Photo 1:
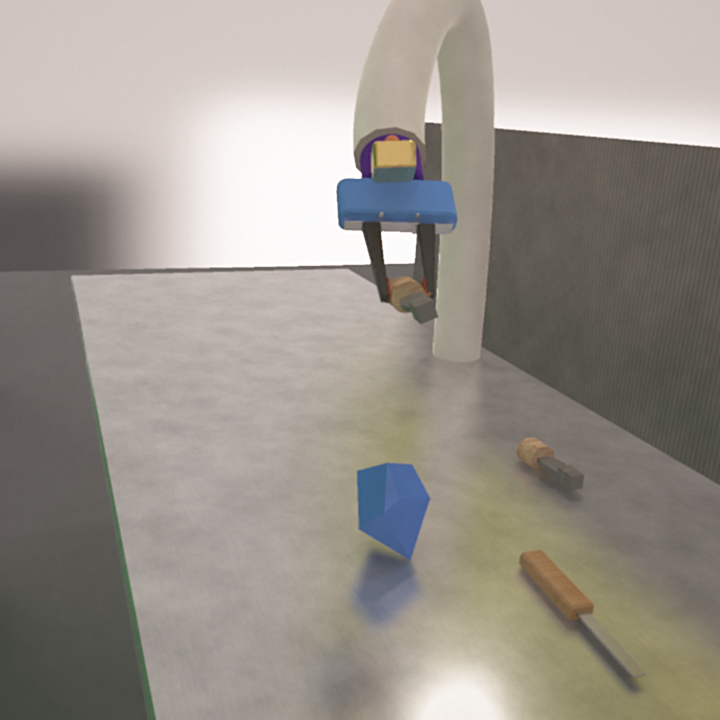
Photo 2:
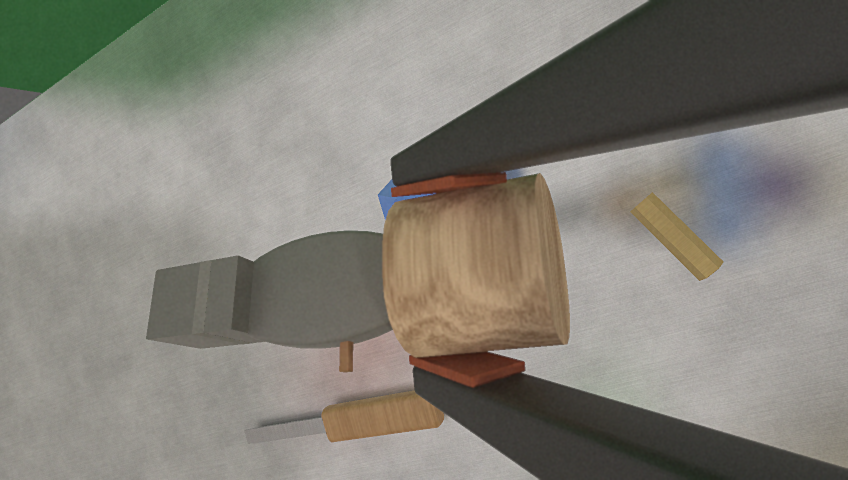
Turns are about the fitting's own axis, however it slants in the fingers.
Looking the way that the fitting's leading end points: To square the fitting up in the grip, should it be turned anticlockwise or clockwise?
Anticlockwise
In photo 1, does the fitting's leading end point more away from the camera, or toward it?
Toward
